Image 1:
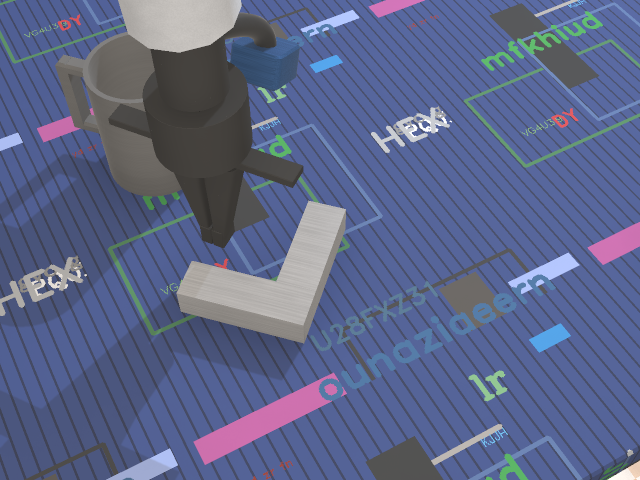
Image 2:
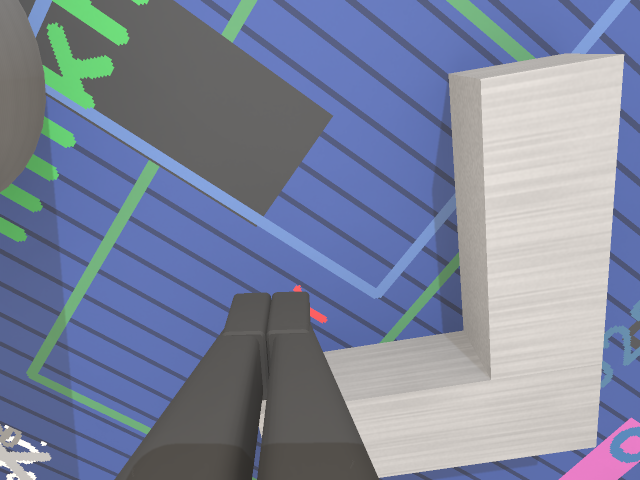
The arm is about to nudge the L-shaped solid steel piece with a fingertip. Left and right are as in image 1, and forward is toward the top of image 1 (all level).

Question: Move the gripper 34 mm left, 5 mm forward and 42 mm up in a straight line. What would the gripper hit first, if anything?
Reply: Nothing
